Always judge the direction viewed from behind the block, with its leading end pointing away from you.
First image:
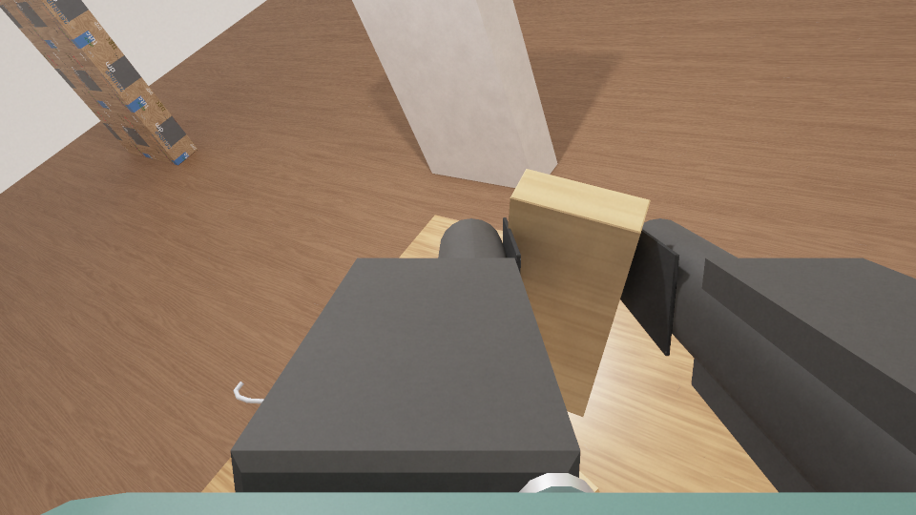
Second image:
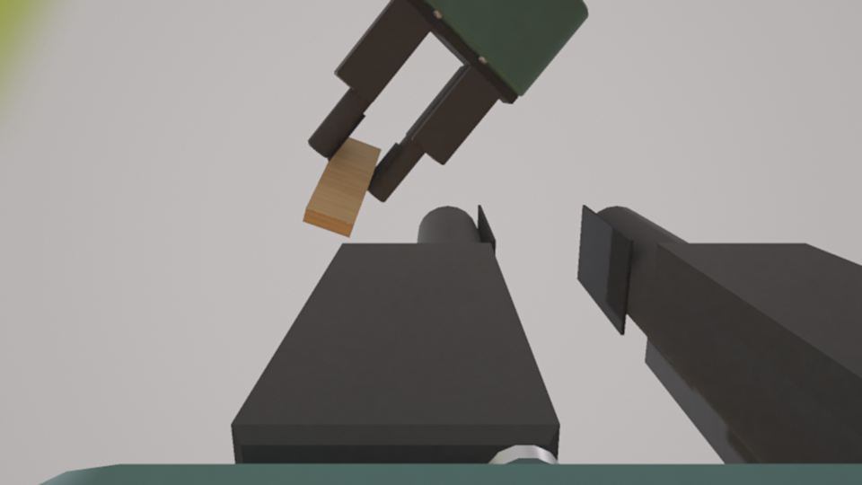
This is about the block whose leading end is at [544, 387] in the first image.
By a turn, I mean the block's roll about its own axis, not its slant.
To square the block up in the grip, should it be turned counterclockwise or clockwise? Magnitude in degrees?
counterclockwise, 22.9°

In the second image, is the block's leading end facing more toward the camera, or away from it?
toward
